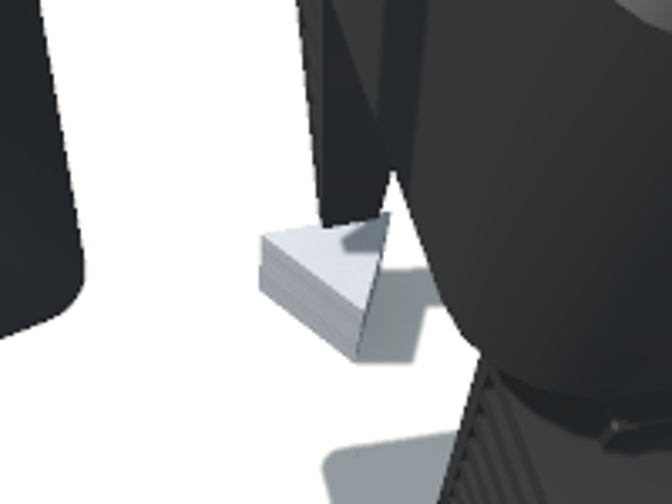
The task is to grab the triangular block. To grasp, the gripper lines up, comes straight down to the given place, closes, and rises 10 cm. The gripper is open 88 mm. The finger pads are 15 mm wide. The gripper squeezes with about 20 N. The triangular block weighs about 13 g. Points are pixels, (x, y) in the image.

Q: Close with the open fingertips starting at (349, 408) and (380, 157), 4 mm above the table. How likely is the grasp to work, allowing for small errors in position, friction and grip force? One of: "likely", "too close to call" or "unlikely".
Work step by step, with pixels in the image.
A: Way in: clear.
The fingers overlap it by 22 mm from their tips.
Width at the pads: 33 mm
Once gripped, the pads press on it head-on.
Weight: about 13 g
Center of mass: (334, 280), 8 mm horizontally from the middle of where it's gripped
The pads can hold that.
Answer: likely
